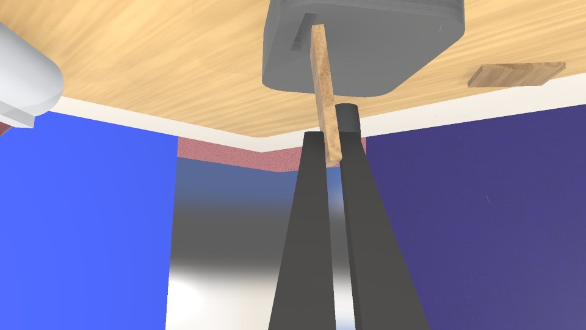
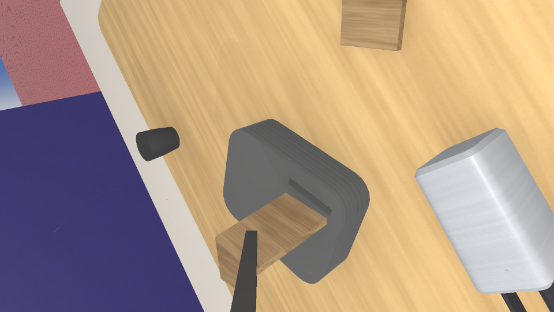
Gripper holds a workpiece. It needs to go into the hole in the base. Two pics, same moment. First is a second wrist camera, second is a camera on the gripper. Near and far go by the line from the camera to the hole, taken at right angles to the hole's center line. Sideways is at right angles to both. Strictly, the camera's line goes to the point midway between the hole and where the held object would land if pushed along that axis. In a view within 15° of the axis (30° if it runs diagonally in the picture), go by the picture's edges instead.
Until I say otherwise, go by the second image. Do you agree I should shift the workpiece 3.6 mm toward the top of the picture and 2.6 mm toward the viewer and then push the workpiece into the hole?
No. Swing the workpiece's back end 3 deg toward the top of the picture and 9 deg toward the viewer, pivoting on its tip. Turn it 11 deg clockwise, as seen from its back end. Then make that move, and guide it straight in.
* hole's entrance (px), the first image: (302, 33)
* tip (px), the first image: (316, 41)
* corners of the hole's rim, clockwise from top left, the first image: (305, 12), (318, 14), (300, 51), (290, 50)
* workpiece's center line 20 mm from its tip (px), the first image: (324, 100)
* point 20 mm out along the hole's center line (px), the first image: (301, 91)
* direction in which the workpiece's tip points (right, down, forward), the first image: [-0.13, -0.99, 0.08]
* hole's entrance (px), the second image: (309, 196)
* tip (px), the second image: (305, 207)
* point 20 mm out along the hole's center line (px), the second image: (278, 213)
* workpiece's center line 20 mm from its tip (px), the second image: (273, 229)
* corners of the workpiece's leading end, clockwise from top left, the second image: (286, 192), (326, 218), (326, 224), (286, 198)
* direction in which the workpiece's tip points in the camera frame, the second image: [0.75, -0.40, 0.52]
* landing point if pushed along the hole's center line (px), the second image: (309, 205)
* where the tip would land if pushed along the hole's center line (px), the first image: (316, 32)
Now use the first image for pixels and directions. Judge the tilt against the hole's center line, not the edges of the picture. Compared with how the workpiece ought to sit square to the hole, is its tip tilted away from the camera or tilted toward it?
Toward it
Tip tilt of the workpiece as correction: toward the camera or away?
As correction, the tip should be tilted 4° away from the camera.
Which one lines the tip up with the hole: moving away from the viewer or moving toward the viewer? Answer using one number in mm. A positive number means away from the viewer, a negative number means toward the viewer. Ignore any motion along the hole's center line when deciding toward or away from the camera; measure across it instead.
+0.8
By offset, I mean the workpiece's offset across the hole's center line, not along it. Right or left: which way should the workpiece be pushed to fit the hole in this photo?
It should be pushed to the left.
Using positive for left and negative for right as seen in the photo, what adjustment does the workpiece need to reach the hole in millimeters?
+4.4 mm
